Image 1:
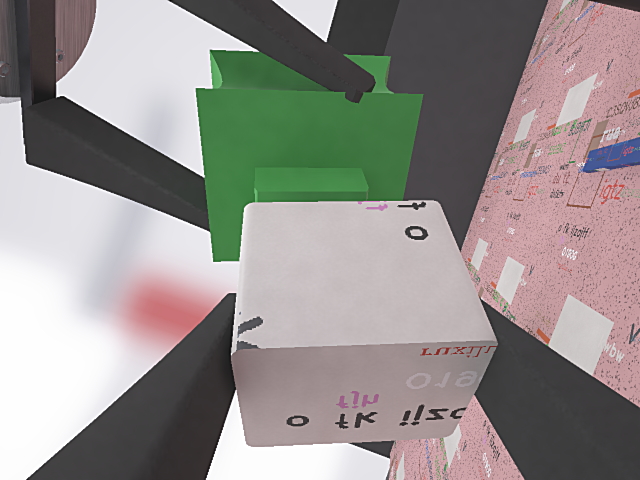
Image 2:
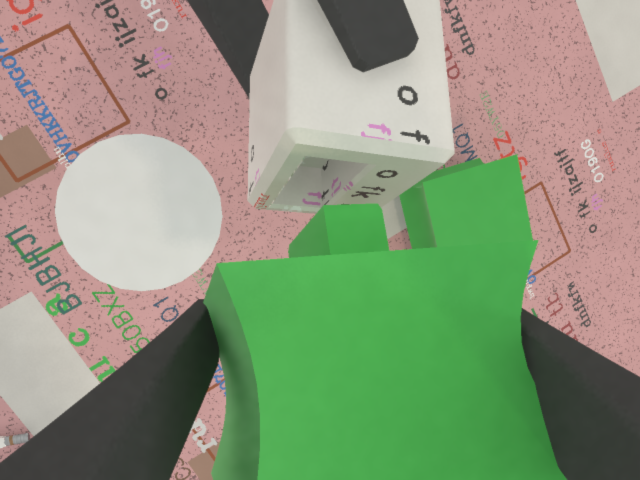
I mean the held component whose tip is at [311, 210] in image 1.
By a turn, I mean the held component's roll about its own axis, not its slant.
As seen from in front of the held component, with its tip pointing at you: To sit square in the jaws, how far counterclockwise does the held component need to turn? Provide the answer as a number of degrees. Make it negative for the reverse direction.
-17

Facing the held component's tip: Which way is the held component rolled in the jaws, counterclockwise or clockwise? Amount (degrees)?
counterclockwise, 17°

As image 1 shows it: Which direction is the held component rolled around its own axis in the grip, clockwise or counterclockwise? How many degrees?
counterclockwise, 17°
